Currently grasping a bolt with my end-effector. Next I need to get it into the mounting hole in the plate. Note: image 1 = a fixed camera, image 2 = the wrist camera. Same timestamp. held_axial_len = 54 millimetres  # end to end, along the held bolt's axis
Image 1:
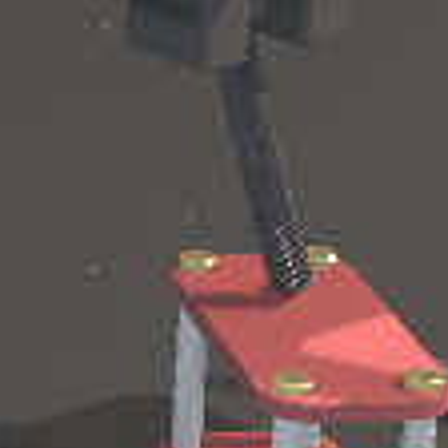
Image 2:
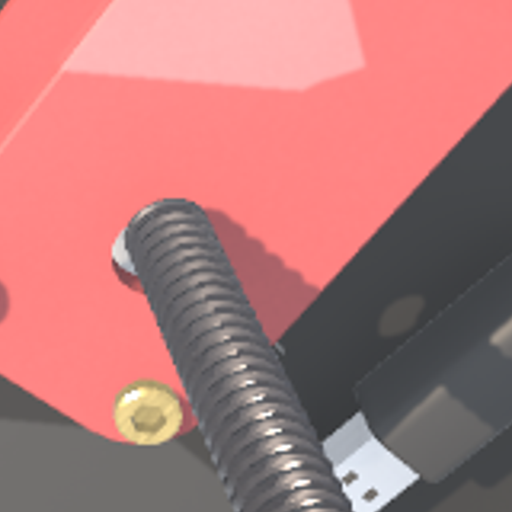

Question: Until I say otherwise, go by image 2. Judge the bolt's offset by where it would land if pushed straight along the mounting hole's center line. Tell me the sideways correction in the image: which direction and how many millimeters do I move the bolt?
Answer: Left, 1 mm

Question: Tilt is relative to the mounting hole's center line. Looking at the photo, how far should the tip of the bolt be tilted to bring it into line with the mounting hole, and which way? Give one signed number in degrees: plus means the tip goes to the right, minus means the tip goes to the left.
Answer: 7°

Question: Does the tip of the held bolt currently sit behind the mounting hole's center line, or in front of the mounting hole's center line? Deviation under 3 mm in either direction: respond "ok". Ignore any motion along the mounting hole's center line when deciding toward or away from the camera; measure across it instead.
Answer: in front

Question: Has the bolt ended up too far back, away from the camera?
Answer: No

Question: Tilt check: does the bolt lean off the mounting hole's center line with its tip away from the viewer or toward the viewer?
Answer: toward

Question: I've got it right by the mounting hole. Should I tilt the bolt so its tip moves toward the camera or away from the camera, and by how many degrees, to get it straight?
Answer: Tip away from the camera, 15°
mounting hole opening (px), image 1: [271, 293]
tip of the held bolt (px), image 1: [291, 285]
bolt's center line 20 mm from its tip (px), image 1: [265, 176]
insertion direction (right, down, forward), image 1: [-0.01, 0.96, 0.28]
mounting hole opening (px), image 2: [156, 256]
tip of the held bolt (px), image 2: [165, 229]
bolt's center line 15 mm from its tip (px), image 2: [219, 348]
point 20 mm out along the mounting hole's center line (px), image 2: [184, 377]
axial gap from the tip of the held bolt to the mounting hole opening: 3 mm
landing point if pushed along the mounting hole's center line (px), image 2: [161, 215]
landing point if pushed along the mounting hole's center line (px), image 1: [290, 300]

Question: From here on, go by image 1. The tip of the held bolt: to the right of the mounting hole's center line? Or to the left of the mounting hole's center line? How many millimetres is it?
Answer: 3 mm right
